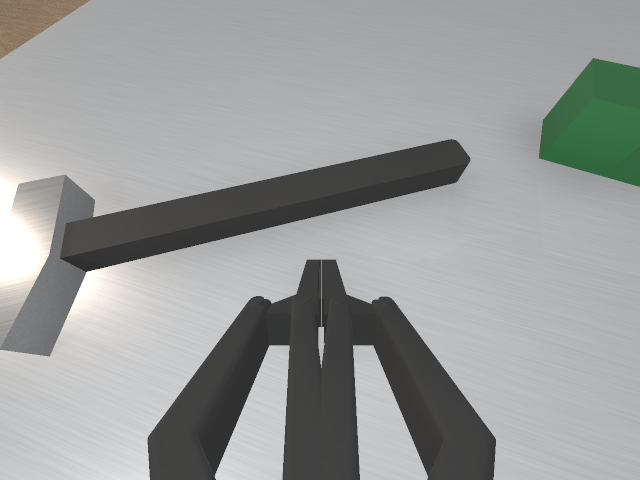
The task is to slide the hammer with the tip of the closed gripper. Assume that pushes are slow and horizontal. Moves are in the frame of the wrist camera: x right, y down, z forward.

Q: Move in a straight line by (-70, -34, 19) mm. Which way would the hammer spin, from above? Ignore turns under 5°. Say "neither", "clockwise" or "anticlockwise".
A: anticlockwise

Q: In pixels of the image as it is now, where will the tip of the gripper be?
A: (199, 207)

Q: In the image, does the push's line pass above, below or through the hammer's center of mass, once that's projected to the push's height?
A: Above it
